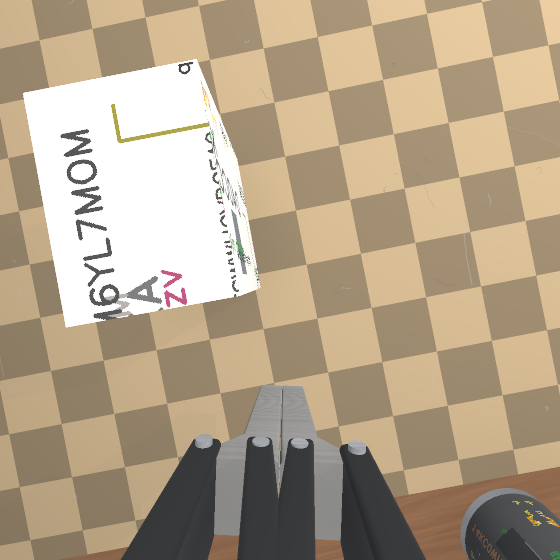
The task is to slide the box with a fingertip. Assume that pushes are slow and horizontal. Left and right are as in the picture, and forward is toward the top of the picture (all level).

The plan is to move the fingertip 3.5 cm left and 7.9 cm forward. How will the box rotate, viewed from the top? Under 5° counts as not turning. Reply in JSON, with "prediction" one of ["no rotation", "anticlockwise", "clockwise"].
{"prediction": "anticlockwise"}

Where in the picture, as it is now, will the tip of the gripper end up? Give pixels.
(201, 224)

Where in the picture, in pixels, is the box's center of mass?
(176, 219)

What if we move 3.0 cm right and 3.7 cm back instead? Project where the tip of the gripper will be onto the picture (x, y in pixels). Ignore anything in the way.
(351, 493)

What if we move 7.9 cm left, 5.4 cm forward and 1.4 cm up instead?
(79, 284)

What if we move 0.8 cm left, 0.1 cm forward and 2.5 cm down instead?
(267, 387)
